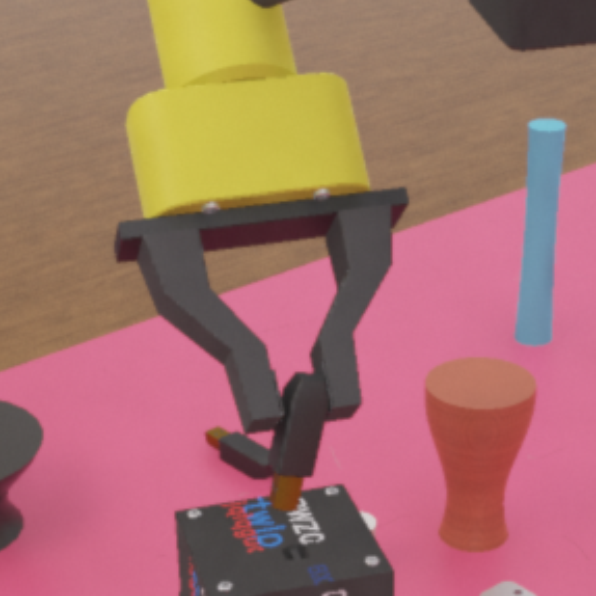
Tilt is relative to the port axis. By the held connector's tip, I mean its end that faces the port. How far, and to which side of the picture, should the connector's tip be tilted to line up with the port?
12.8° to the right
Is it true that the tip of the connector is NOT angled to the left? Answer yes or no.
no
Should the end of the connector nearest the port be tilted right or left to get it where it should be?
right
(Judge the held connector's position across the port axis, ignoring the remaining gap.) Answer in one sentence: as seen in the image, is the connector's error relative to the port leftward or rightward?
Its error is leftward.
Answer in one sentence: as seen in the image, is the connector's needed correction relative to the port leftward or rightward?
Its needed correction is rightward.
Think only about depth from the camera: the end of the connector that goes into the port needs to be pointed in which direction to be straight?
Away from the camera
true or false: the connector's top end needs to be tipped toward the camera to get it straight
true
